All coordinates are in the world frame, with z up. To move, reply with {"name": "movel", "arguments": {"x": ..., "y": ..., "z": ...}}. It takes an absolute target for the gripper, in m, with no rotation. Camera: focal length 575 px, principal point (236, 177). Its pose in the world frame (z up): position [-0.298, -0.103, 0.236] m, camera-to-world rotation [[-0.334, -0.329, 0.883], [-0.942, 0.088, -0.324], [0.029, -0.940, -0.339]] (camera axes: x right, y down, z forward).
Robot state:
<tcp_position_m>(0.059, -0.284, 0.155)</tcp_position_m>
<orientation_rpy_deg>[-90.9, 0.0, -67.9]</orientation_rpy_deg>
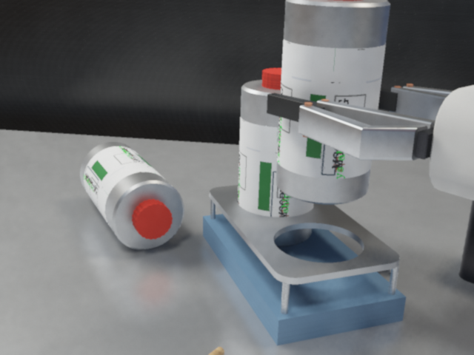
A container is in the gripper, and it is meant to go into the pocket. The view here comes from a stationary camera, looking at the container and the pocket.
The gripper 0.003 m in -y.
{"name": "movel", "arguments": {"x": 0.059, "y": -0.287, "z": 0.155}}
